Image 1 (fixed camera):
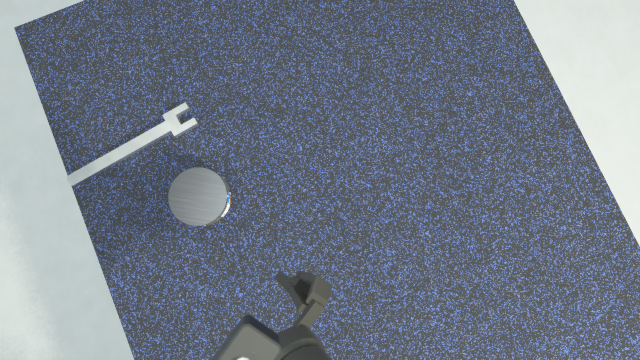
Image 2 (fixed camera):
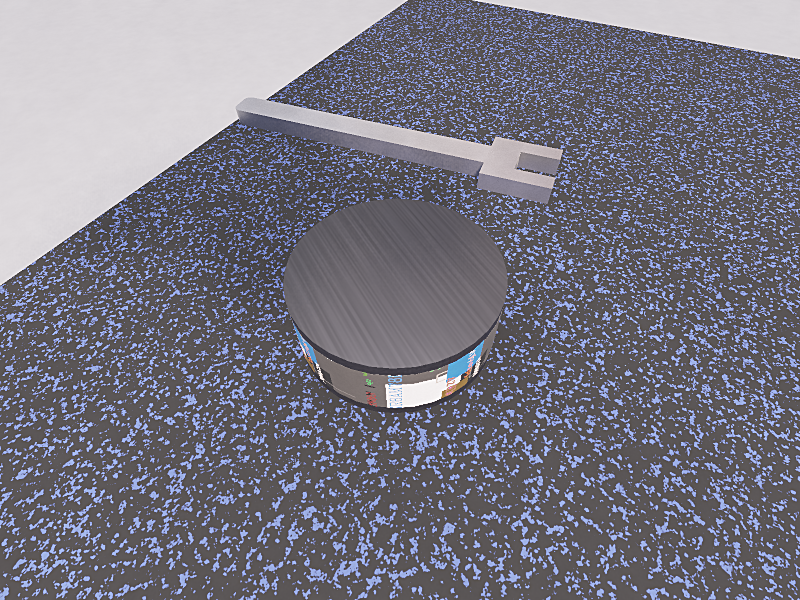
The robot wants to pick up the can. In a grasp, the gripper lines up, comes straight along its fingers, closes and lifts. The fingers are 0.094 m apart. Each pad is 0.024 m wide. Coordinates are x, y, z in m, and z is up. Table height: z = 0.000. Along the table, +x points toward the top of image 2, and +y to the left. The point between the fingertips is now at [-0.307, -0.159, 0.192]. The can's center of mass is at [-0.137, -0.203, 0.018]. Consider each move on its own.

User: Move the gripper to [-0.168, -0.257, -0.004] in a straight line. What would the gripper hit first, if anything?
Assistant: The can

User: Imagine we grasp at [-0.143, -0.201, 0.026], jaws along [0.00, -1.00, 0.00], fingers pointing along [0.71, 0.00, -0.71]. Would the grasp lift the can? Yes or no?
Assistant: Yes

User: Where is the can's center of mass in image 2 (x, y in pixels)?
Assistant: [396, 298]
